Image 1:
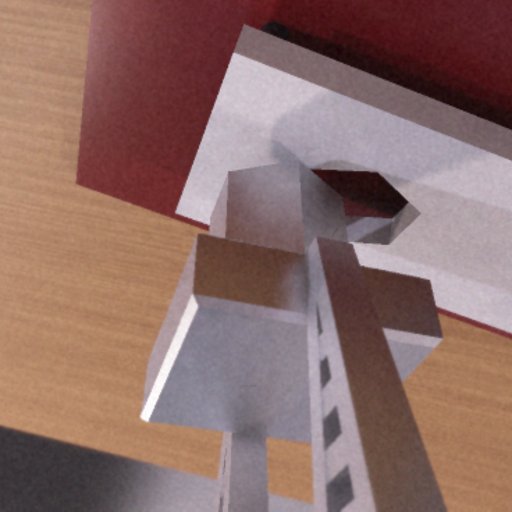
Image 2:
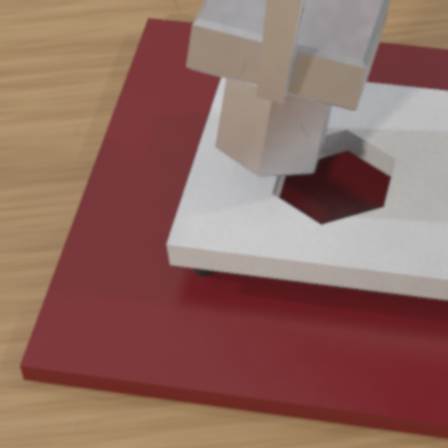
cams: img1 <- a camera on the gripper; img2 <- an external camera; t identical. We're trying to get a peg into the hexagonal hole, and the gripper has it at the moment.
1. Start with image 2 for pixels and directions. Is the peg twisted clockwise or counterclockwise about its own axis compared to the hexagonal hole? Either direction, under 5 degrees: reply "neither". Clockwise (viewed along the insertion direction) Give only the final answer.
neither

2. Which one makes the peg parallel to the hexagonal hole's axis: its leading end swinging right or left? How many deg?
Right, 13 degrees

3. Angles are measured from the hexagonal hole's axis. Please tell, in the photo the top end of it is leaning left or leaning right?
right

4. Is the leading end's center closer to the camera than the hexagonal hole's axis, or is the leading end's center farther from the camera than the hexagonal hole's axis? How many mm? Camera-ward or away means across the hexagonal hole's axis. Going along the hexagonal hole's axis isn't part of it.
Farther, 4.9 mm

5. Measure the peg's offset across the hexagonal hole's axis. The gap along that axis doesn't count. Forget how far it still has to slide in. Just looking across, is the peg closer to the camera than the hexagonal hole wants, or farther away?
farther away

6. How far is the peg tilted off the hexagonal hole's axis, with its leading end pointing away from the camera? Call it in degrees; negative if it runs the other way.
-10

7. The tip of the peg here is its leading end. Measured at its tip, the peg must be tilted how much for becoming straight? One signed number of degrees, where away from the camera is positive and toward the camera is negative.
+10°

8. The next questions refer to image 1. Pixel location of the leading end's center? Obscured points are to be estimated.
[275, 202]

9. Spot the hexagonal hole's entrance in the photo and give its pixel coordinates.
[347, 208]

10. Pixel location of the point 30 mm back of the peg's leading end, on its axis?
[279, 345]

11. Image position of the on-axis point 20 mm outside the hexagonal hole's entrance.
[329, 301]

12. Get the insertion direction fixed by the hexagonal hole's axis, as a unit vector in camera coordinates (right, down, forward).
[0.23, -0.80, 0.56]

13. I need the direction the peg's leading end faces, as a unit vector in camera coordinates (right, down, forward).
[-0.01, -0.71, 0.71]

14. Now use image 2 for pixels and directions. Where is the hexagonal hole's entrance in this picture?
[334, 176]

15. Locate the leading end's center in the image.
[269, 148]

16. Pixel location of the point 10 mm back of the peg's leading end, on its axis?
[276, 109]

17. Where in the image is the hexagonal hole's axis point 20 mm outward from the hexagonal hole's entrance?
[329, 109]

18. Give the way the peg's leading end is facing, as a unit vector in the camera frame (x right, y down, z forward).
[-0.16, 0.73, 0.66]

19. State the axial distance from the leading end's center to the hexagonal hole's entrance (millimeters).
5.1 mm

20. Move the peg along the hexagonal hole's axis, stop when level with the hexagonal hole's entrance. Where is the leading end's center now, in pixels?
[271, 164]

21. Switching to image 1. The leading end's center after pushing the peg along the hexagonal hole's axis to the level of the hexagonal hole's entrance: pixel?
[281, 180]

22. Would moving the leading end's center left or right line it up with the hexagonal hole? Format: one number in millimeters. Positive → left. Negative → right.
-13.4

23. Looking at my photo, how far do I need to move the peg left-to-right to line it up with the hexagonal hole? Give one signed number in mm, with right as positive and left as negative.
+13.4 mm

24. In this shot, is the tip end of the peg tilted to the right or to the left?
It's tilted to the left.

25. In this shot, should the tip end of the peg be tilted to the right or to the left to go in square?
It should be tilted to the right.

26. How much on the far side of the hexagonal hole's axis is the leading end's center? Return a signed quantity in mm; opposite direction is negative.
-4.3

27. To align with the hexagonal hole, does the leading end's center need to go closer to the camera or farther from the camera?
Farther
